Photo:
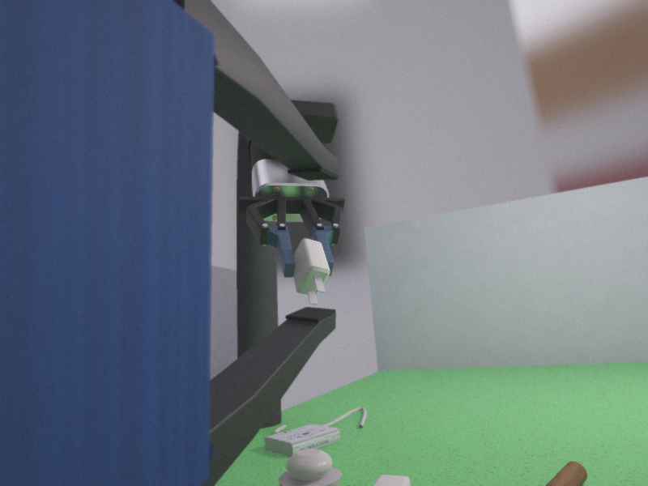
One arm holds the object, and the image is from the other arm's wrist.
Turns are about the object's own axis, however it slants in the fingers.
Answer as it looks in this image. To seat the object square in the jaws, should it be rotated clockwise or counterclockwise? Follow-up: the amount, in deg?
counterclockwise, 18.4°
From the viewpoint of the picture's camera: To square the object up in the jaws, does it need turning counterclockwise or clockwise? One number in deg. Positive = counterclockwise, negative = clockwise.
18.4
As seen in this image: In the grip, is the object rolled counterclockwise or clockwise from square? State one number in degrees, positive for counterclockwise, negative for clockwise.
-18.4
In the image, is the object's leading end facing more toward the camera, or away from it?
toward
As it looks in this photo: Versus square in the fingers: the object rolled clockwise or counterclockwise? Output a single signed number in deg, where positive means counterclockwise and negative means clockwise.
-18.4
